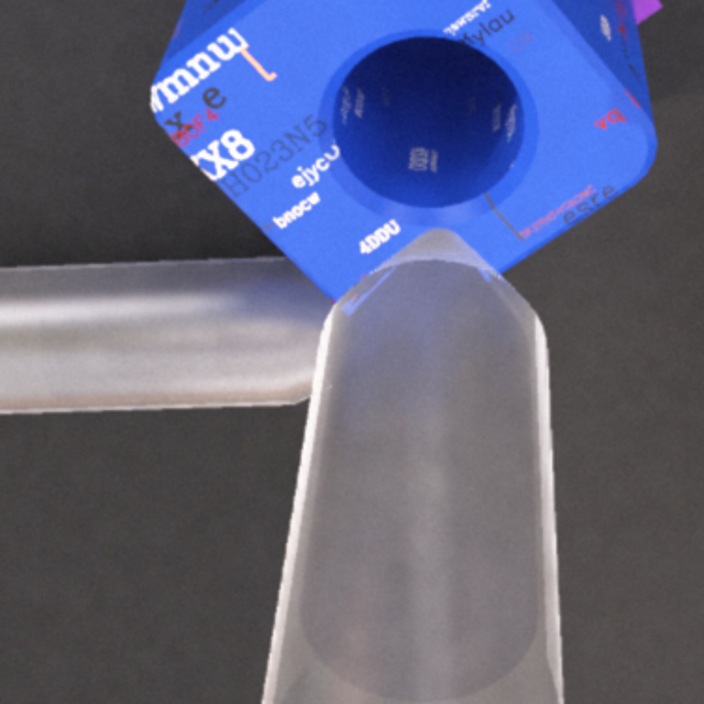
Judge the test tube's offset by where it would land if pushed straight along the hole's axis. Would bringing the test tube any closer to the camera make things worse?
No

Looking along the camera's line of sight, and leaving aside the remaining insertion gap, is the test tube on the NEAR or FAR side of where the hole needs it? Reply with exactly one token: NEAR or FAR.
FAR

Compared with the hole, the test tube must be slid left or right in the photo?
Left

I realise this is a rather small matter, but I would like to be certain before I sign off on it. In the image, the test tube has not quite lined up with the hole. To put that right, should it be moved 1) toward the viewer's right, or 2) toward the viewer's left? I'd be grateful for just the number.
2

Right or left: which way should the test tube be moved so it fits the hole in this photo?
left
